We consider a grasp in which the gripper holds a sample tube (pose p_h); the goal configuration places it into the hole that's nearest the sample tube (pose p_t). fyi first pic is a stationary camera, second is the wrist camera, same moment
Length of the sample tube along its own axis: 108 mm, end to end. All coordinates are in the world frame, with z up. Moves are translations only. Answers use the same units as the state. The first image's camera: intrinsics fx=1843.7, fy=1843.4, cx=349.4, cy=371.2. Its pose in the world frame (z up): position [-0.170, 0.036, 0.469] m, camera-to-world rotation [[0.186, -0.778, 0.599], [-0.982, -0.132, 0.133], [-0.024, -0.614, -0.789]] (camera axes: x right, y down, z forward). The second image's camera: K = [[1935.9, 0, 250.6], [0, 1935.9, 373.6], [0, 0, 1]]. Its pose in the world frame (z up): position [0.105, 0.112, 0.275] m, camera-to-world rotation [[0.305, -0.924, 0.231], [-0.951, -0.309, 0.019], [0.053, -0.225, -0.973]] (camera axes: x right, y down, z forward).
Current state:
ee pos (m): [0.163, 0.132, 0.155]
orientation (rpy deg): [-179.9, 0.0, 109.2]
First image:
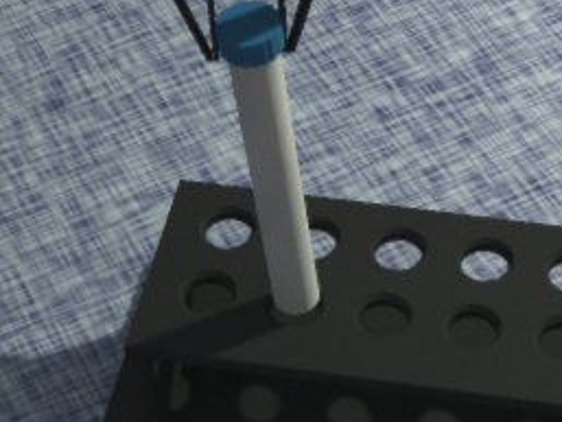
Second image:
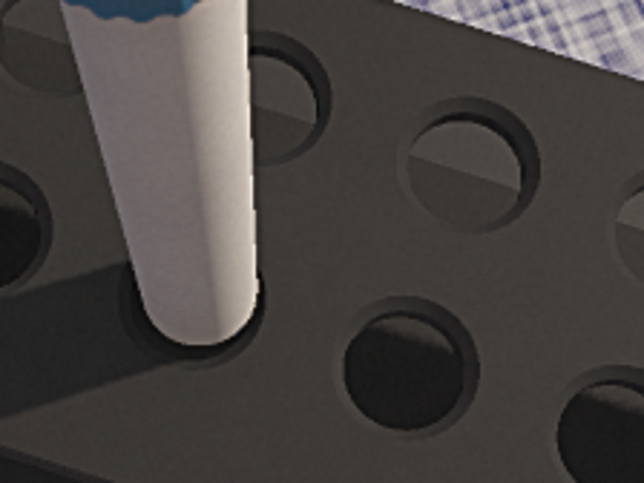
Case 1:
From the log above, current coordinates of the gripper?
[0.163, 0.132, 0.155]
